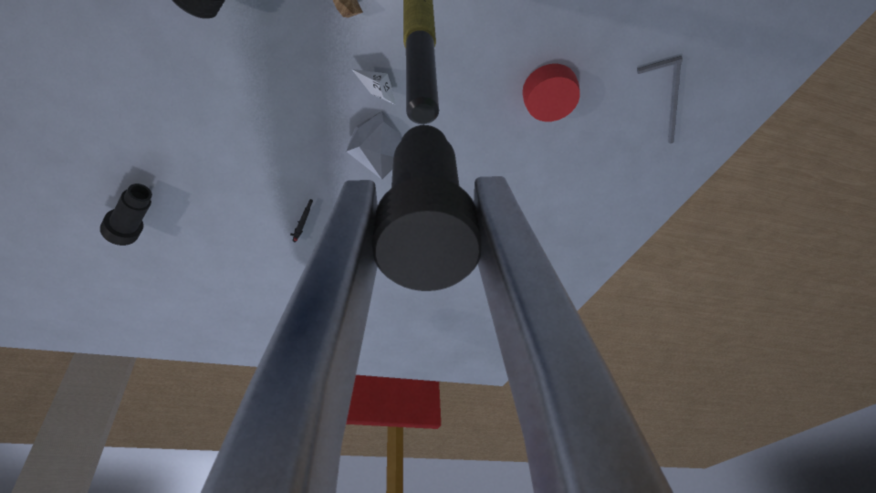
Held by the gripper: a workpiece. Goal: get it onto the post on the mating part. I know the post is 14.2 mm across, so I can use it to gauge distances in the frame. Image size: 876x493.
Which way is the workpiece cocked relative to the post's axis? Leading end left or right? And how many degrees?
0°
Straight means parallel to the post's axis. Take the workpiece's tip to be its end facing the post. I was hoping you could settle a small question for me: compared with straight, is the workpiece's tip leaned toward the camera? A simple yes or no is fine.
No
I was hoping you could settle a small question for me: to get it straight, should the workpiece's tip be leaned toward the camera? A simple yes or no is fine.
Yes
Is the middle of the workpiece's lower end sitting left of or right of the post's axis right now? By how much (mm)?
0.0 mm
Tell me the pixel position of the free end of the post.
(422, 113)
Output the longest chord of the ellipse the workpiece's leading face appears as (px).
48 px
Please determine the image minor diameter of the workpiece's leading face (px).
43 px
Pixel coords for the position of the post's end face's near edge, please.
(422, 103)
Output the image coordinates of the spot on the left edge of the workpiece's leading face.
(400, 147)
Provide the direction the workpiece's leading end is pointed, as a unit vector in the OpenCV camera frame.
[-0.04, -0.62, 0.78]
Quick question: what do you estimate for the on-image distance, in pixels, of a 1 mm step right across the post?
2.3
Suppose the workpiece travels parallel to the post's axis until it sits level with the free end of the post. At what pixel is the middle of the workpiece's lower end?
(422, 110)
